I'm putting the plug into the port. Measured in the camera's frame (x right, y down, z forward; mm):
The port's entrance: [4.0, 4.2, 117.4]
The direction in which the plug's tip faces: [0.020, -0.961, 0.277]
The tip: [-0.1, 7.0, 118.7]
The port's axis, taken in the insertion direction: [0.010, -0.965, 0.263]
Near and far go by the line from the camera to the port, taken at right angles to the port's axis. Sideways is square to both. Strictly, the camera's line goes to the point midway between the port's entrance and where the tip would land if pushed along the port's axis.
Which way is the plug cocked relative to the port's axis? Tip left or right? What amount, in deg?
right, 1 deg
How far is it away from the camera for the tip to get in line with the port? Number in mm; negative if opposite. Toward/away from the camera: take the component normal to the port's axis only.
-2
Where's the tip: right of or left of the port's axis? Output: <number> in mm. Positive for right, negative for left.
-4
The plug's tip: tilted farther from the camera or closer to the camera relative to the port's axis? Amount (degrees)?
farther, 1 deg
